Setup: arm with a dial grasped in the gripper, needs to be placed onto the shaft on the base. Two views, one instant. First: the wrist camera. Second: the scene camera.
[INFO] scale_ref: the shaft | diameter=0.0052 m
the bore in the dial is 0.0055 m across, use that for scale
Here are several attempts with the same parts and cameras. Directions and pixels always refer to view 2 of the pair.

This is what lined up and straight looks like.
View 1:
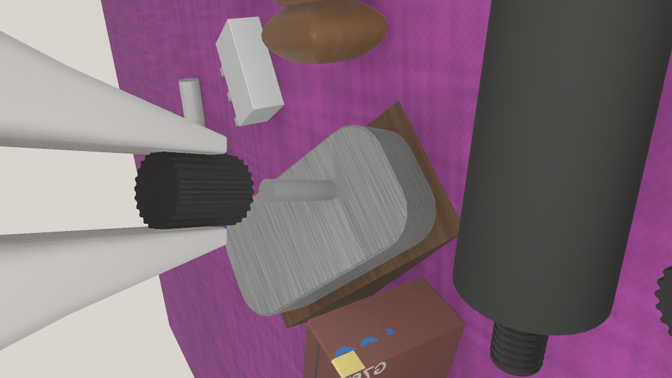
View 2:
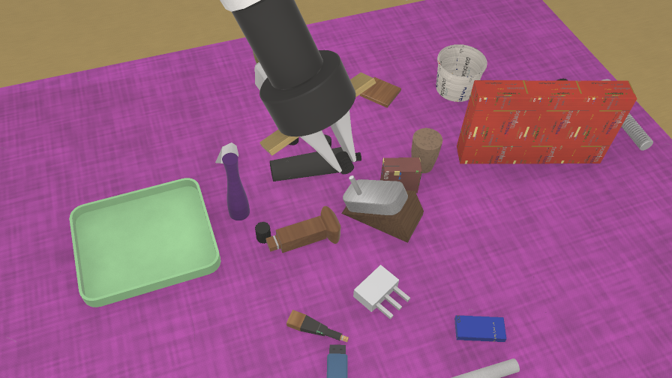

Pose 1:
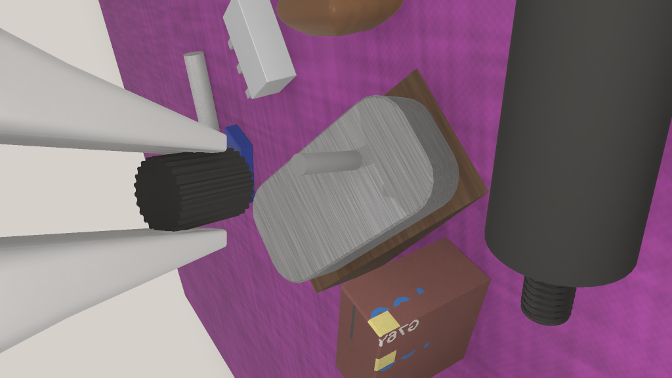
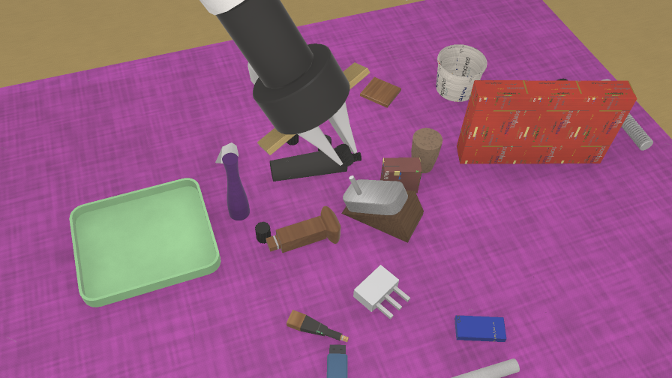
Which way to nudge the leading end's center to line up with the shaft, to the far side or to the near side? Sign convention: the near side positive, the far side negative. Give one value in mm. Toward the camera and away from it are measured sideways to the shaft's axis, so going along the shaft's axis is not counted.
-1.7

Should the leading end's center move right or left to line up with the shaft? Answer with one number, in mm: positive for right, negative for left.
-3.0
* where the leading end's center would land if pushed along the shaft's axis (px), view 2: (354, 176)
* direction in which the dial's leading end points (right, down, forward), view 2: [0.34, 0.76, 0.55]

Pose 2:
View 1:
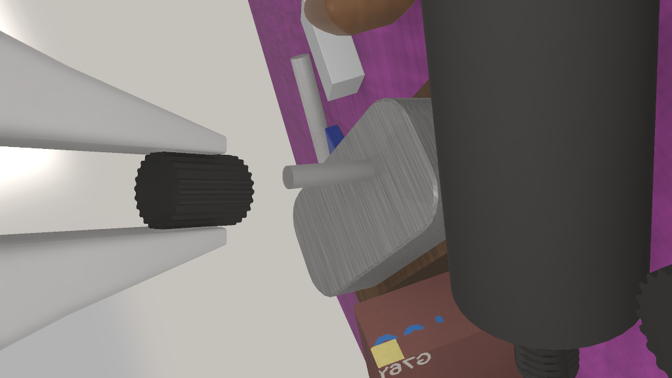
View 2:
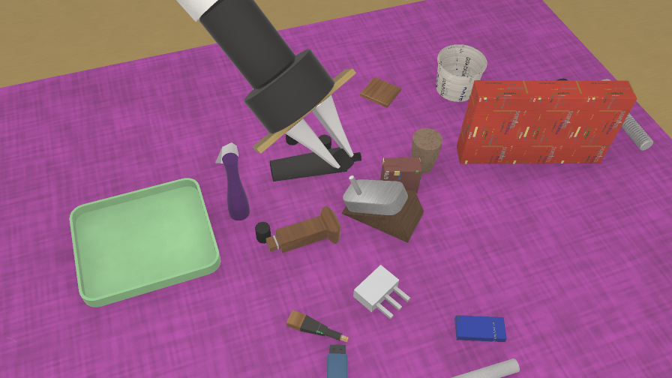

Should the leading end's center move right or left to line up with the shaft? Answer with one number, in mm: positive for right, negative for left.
-1.7
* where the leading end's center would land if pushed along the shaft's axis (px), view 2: (353, 176)
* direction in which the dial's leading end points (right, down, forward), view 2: [0.59, 0.74, 0.31]

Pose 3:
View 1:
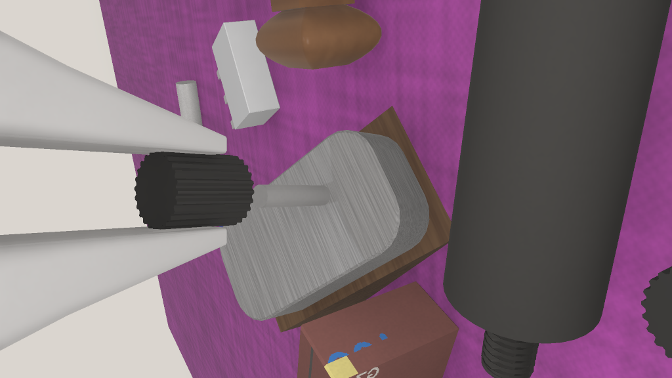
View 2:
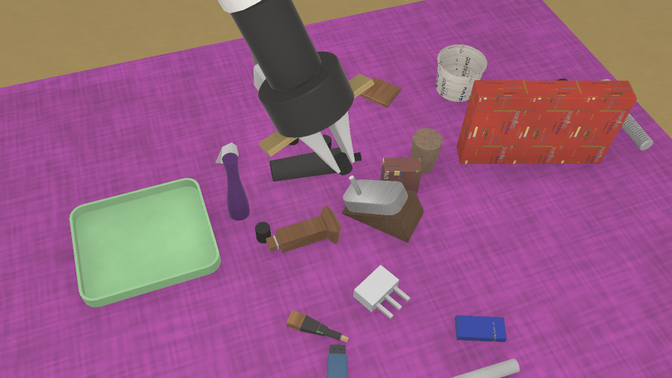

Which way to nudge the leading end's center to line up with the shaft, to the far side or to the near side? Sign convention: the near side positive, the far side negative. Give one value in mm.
+1.2

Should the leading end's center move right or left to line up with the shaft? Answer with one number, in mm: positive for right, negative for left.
+1.7
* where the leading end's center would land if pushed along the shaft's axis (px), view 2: (349, 177)
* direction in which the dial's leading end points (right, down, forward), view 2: [0.37, 0.70, 0.60]

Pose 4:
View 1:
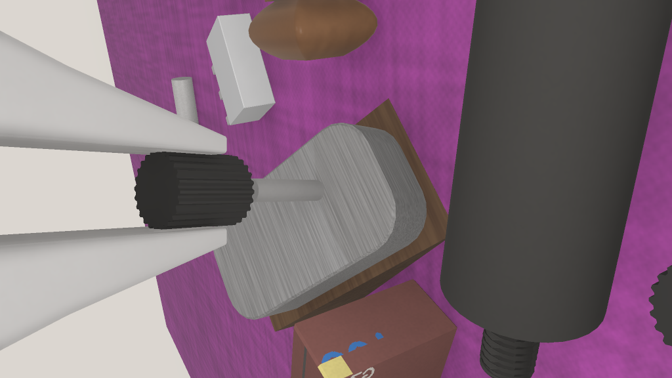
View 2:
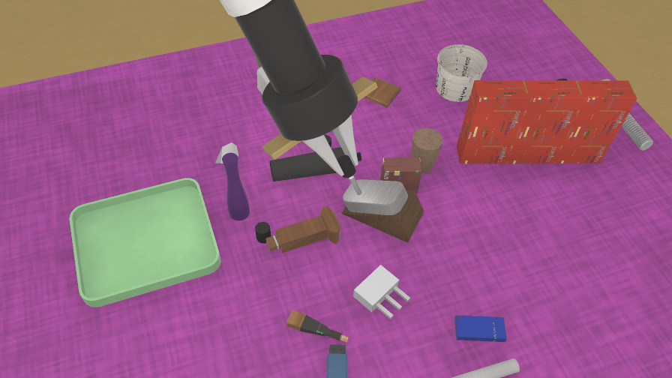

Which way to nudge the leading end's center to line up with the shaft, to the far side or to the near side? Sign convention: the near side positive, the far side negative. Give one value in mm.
+0.1

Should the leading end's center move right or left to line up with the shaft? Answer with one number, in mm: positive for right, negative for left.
0.0
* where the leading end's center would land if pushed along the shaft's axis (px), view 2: (351, 177)
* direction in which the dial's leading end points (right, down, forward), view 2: [0.39, 0.72, 0.58]
